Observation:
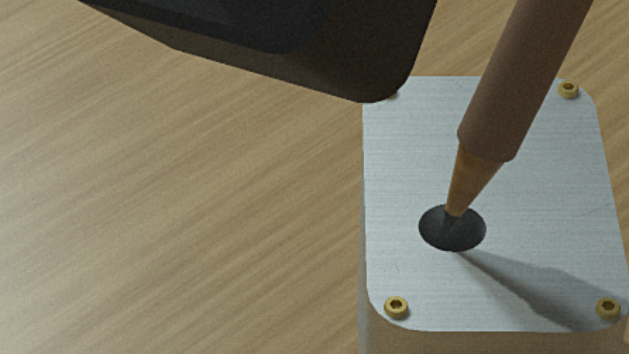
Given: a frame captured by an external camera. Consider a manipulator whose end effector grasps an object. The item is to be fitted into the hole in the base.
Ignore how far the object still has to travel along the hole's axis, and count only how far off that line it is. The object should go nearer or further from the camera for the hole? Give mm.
Further, 3.6 mm.

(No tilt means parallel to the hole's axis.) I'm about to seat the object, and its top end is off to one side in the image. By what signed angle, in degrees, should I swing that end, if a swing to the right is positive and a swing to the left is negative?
-17°

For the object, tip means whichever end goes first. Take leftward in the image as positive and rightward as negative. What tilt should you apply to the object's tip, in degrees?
-17°

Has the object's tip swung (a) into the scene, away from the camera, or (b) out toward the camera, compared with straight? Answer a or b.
b

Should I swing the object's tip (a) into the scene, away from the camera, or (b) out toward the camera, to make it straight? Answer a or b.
a

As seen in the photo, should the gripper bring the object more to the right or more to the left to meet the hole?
It should bring it more to the right.

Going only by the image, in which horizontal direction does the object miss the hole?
Leftward

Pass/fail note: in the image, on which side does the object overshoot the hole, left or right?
Left
